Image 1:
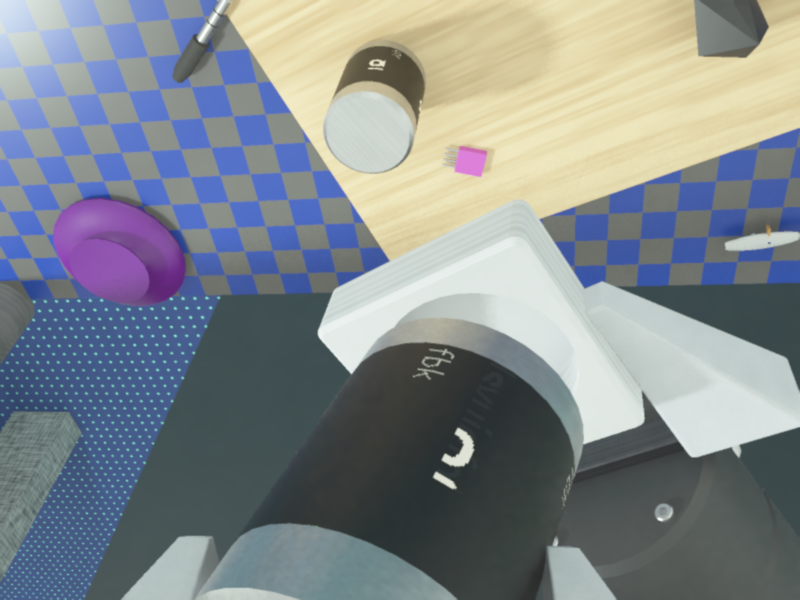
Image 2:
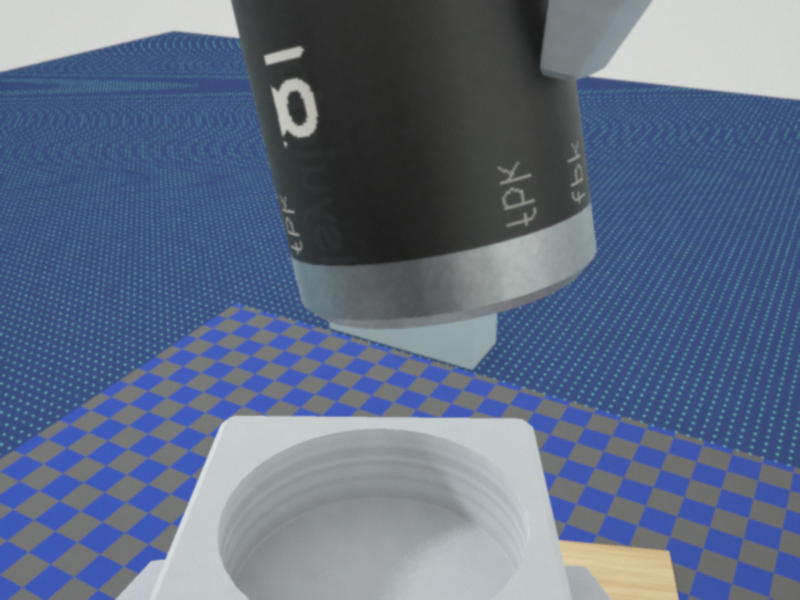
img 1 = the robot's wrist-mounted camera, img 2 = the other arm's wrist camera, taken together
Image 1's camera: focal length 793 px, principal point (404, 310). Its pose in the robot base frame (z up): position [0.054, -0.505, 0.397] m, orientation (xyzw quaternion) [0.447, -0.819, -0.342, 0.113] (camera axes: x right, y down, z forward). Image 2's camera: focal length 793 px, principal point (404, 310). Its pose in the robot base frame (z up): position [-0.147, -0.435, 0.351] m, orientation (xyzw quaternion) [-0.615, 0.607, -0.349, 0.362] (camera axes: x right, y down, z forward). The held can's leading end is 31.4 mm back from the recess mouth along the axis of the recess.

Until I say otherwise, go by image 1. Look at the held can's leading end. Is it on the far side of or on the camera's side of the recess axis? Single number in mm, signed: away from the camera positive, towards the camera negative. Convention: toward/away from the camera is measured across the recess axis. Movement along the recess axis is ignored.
-19.2
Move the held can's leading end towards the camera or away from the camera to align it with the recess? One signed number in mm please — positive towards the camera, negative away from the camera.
-19.2
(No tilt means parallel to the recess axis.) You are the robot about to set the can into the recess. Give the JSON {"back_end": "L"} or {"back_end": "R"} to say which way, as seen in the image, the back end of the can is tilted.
{"back_end": "L"}
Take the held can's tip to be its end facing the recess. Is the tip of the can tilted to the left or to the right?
The tip is tilted to the right.
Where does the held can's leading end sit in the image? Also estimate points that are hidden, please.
(470, 407)
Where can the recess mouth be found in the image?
(478, 371)
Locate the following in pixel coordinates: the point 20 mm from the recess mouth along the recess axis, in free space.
(470, 433)
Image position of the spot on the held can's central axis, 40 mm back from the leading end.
(385, 576)
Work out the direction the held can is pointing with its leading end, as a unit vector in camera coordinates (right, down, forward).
[0.38, -0.56, 0.73]
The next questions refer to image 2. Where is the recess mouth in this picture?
(374, 514)
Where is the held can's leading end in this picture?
(448, 281)
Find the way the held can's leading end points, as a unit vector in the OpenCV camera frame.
[0.19, 0.94, 0.28]
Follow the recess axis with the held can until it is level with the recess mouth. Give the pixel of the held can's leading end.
(444, 453)
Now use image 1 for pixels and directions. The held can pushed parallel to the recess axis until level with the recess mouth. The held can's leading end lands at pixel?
(483, 307)
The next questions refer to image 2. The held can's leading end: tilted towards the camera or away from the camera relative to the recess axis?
towards
